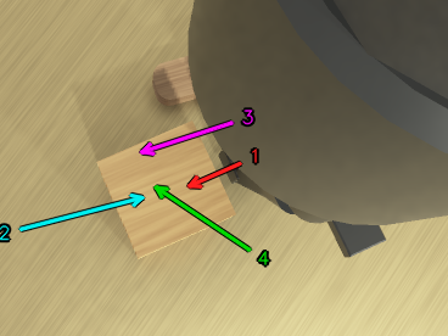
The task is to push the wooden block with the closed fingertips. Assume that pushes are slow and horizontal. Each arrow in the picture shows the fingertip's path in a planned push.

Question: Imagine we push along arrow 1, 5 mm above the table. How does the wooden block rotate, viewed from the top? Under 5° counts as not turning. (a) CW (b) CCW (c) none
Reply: c
